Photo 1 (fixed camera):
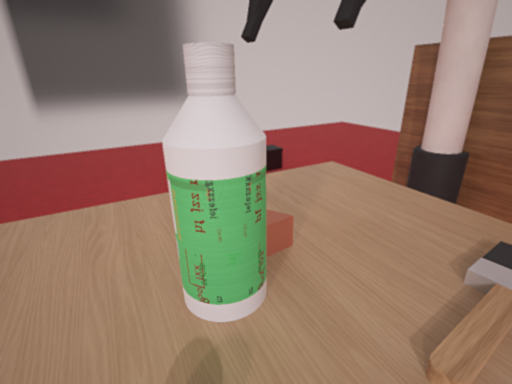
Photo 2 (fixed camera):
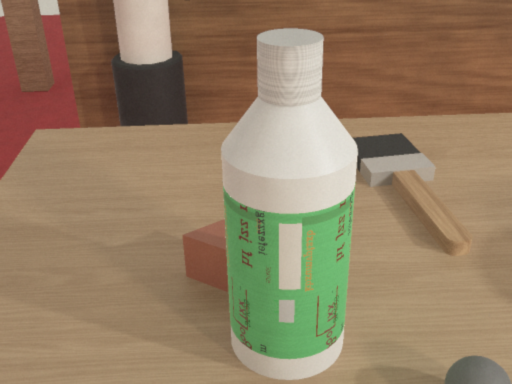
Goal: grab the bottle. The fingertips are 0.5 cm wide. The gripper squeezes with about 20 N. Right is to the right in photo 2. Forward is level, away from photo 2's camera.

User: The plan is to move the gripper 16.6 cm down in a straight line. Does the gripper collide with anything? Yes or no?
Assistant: Yes
